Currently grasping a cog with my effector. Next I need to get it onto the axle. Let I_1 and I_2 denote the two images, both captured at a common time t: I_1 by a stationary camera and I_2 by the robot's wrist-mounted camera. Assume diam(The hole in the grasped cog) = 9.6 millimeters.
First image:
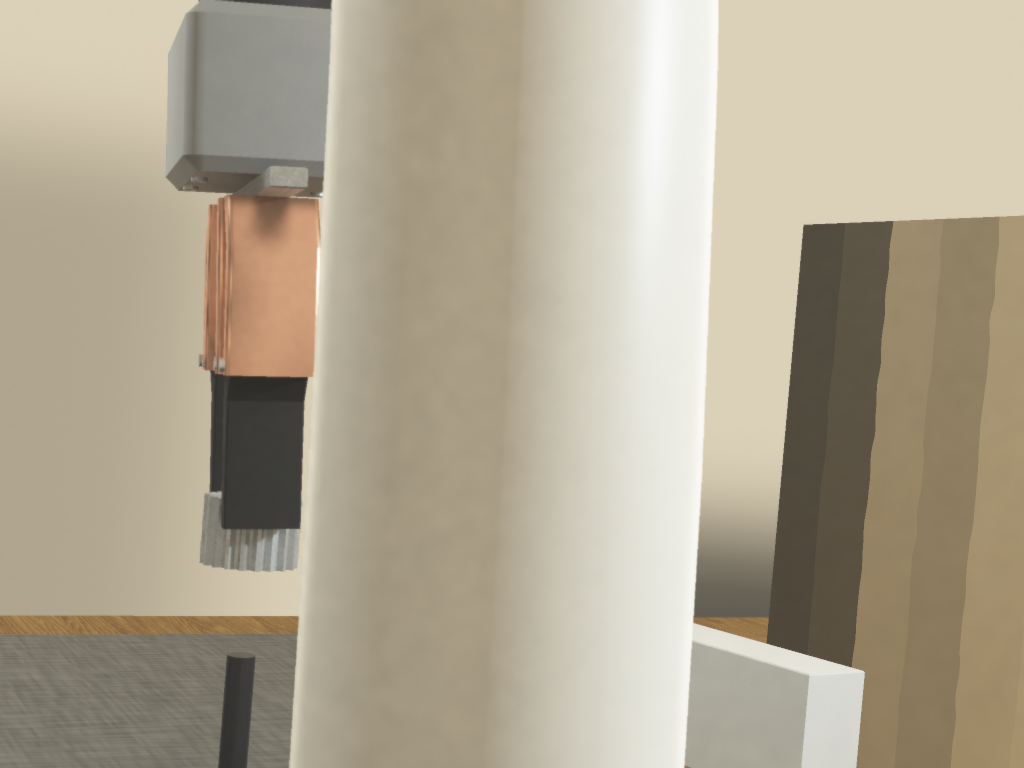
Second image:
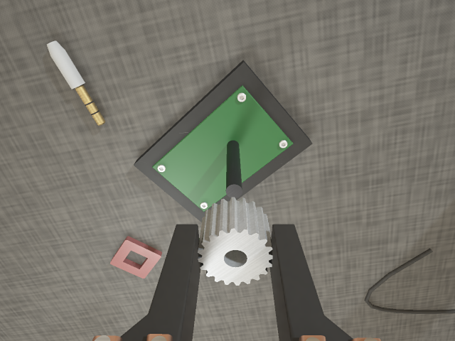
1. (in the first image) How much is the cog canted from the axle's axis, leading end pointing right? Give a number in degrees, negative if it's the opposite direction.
0
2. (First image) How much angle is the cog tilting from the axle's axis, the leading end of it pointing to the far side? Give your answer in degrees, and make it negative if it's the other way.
0
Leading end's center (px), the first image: [248, 564]
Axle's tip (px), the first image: [241, 654]
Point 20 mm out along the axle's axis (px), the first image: [246, 593]
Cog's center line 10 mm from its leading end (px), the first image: [250, 533]
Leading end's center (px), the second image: [235, 224]
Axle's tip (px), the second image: [234, 191]
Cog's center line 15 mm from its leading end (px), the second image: [235, 247]
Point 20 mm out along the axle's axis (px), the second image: [234, 213]
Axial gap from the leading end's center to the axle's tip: 29.2 mm
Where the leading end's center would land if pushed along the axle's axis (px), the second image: [234, 191]
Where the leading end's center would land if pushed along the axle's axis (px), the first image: [241, 654]
